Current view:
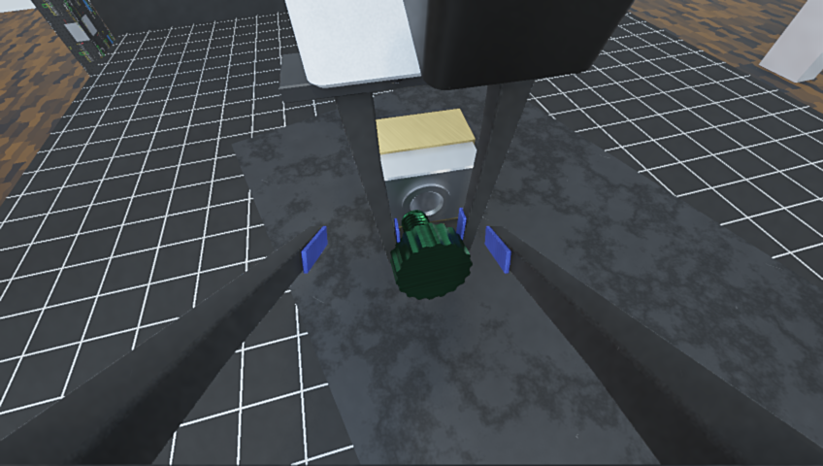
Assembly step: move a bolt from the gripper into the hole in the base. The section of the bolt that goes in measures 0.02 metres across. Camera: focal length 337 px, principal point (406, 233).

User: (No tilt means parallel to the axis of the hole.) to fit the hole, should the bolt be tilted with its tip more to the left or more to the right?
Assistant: right

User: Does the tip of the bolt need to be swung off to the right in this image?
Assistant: Yes.

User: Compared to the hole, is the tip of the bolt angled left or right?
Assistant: Left.

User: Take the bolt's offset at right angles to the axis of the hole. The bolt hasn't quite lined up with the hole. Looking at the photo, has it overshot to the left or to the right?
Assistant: It has overshot to the left.

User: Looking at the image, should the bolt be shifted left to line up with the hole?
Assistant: No

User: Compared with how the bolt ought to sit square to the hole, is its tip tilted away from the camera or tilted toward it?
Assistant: Away from the camera

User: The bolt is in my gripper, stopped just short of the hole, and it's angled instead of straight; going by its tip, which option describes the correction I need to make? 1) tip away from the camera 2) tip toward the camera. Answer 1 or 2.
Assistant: 2
